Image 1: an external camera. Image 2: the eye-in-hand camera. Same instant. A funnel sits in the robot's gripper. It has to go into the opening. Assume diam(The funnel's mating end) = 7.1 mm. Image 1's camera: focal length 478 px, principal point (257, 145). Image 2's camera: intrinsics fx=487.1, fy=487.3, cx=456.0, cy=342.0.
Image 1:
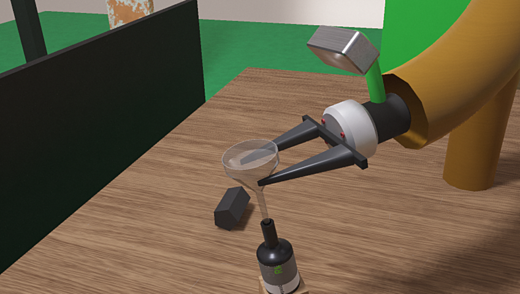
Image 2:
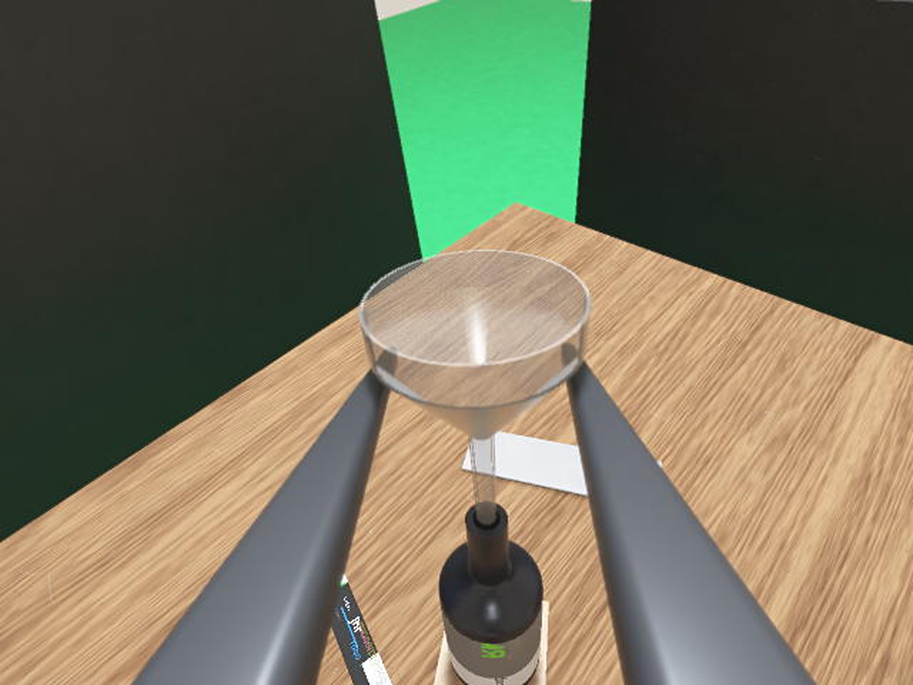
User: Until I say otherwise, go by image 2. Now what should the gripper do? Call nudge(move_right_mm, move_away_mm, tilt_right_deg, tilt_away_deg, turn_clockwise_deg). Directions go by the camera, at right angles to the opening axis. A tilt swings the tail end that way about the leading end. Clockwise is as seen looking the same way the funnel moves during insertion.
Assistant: nudge(0.0, -0.2, 0, 0, 0)
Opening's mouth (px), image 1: (267, 222)
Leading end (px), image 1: (266, 221)
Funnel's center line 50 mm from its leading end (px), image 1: (255, 177)
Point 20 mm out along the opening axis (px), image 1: (262, 205)
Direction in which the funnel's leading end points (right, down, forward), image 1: [0.20, 0.85, 0.49]
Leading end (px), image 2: (486, 516)
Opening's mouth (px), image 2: (486, 518)
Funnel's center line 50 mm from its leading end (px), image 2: (478, 386)
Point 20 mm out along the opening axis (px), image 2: (483, 473)
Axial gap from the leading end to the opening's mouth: 1 mm
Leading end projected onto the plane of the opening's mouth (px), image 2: (486, 517)
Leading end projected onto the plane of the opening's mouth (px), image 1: (266, 222)
